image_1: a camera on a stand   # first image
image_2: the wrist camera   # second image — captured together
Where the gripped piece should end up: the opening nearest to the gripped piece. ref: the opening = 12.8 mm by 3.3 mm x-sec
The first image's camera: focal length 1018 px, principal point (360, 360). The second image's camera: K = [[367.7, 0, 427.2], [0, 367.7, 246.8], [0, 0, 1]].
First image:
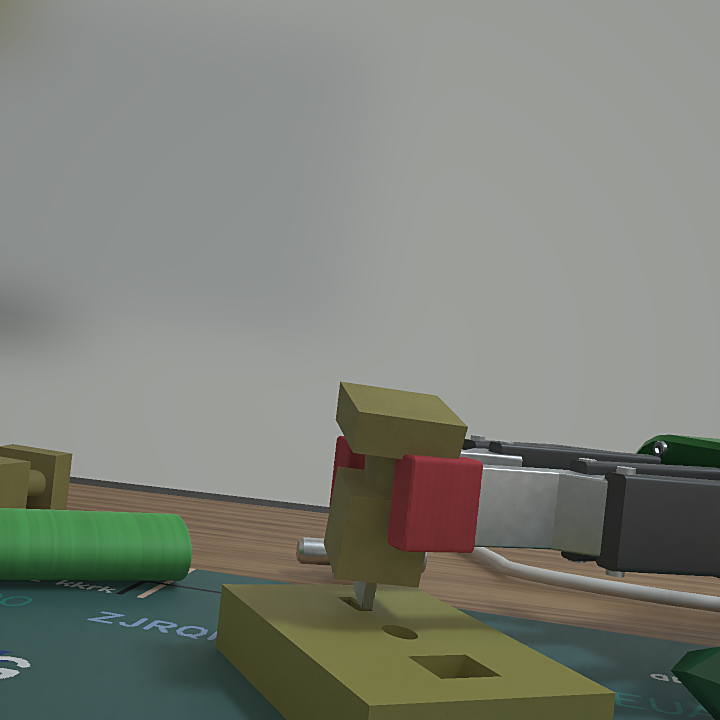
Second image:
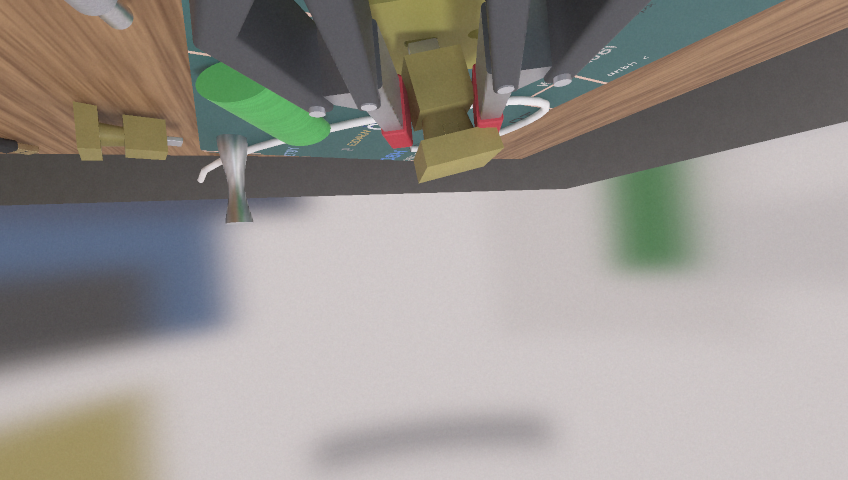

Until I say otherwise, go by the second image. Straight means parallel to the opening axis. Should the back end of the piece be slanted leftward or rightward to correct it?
It should be slanted leftward.
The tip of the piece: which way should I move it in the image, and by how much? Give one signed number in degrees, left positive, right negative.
-11°
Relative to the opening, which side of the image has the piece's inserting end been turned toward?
Left
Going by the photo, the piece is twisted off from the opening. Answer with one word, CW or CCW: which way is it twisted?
CW
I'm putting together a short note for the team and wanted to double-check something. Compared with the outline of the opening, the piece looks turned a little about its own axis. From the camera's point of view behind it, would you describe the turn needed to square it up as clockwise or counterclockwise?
Counterclockwise
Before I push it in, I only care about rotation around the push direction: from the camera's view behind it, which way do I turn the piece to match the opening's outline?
Counterclockwise
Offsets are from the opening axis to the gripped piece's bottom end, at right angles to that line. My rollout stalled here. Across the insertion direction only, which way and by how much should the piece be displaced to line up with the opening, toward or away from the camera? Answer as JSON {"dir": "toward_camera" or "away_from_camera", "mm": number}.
{"dir": "away_from_camera", "mm": 1.8}
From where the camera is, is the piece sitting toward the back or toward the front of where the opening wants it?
front
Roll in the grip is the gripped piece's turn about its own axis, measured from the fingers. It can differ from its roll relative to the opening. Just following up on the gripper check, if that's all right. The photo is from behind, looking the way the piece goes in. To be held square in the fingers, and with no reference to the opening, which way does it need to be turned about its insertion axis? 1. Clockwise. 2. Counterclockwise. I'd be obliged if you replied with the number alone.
2
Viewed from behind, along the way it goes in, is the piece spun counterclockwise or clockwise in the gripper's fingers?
clockwise
